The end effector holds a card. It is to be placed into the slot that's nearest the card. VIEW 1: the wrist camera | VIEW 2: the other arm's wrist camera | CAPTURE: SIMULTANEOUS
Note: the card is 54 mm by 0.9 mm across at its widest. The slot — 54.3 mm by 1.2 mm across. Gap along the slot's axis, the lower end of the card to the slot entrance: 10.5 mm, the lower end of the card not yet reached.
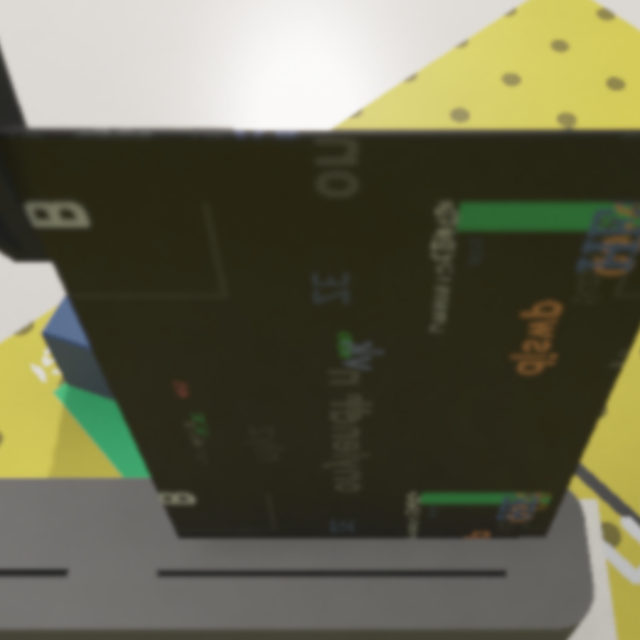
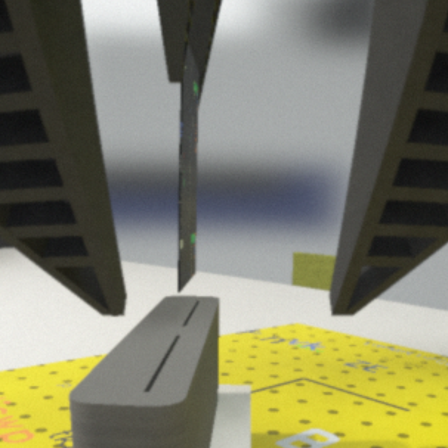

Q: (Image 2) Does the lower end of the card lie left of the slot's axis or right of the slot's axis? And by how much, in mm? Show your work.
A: Leading end at [187, 282], slot at [192, 311]
Gap along the axis ≈ 10.5 mm
Pushed straight in, it lands at [187, 309]
Its miss has a component of 4.5 px left
Scale that way ≈ 2.67 px/mm
Offset = 4.5 / 2.67 = 1.7 mm
Answer: Left, 1.7 mm
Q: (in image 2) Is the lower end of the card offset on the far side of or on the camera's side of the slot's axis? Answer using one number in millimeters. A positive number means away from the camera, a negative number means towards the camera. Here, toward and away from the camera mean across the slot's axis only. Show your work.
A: Image 2: leading end at [187, 282], slot at [192, 311]
Image 1: leading end at [362, 536], slot at [332, 573]
Let g be the gap along the axis, d the offset away from image 2's camera, and s the offset to the right in image 2
s ≈ -1.7 mm
In image 2 it looks 11.1 mm out along the axis: 0.98 g + 0.17 d = 11.1
In image 1 it looks 4.7 mm across the axis (right is positive): 1.0 d + 0.04 s = 4.7
Solving: g = 10.5 mm, d = 4.8 mm
Answer: 4.8
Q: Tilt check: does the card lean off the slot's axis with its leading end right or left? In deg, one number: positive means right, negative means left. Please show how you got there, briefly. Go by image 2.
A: Leading end at [187, 282]
50 mm back along its center line: [189, 149]
If it were straight, that would be at [189, 149]
The difference has a component of 0.2 px left
At about 2.71 px/mm, that's 0.2 / 2.71 = 0.1 mm
Its top leans asin(0.1 / 50) = 0° that way
Answer: 0
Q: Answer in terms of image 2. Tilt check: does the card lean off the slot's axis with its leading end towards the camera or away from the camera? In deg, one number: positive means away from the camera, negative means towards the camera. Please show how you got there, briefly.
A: If it were straight, the card would be seen about 83° from end-on
It's seen about 82° from end-on
Its top leans 83 - 82 = 1° towards the camera, so its leading end points away from the camera
Answer: 1
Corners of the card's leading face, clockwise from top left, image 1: [188, 533], [535, 532], [536, 538], [188, 539]
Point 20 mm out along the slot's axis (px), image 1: [329, 527]
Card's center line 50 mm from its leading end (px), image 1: [362, 370]
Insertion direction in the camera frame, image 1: [-0.02, 0.55, 0.83]
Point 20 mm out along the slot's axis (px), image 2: [192, 258]
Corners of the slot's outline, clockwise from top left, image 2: [197, 300], [199, 301], [186, 325], [182, 325]
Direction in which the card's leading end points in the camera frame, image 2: [-0.02, 0.97, 0.22]
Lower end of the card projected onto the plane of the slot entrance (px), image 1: [361, 559]
